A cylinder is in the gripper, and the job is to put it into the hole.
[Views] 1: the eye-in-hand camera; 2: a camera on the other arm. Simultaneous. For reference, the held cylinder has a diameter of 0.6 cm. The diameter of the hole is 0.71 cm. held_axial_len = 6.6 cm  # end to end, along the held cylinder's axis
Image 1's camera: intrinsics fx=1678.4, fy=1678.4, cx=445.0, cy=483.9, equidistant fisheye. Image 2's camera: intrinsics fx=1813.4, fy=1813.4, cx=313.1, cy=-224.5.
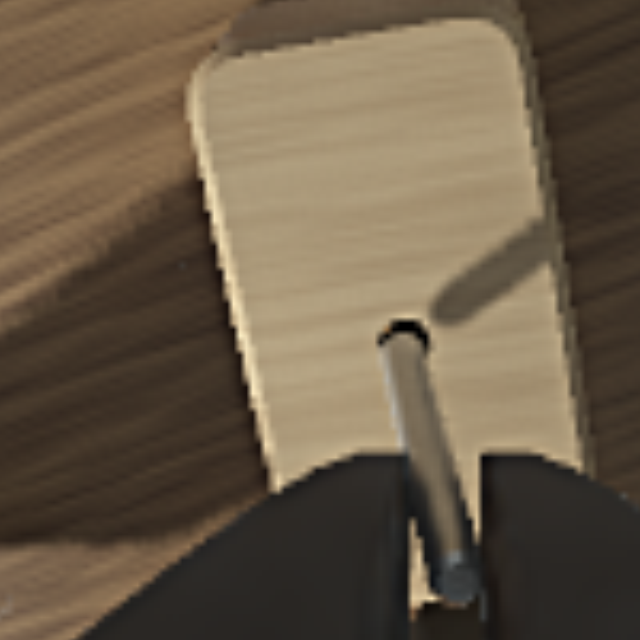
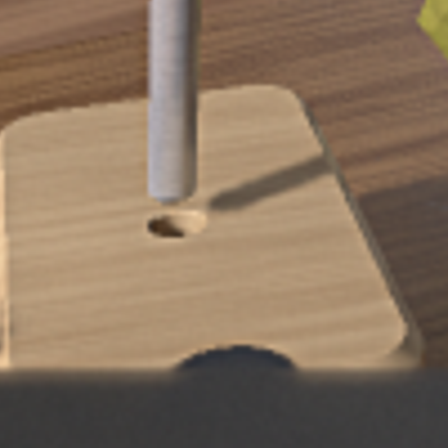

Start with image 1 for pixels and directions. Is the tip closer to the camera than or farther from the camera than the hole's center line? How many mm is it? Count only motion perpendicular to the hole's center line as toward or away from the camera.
0 mm

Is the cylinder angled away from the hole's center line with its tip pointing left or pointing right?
left

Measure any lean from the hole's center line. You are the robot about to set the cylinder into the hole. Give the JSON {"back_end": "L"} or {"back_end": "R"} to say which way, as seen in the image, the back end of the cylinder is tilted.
{"back_end": "R"}

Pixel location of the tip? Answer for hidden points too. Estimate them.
[401, 352]

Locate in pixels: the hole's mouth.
[405, 344]

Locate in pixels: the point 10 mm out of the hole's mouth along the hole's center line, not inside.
[404, 369]

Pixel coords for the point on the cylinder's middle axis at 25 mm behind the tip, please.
[419, 423]

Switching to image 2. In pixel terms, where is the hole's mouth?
[177, 223]

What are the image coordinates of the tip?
[171, 196]

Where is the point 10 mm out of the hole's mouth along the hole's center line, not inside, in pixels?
[170, 148]

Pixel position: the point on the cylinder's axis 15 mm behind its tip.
[174, 82]

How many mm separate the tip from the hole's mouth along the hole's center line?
4 mm

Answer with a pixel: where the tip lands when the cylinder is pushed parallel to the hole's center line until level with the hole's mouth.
[173, 223]

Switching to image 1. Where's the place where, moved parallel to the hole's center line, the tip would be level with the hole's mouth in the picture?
[402, 343]

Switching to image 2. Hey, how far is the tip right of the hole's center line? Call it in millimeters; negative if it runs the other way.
0
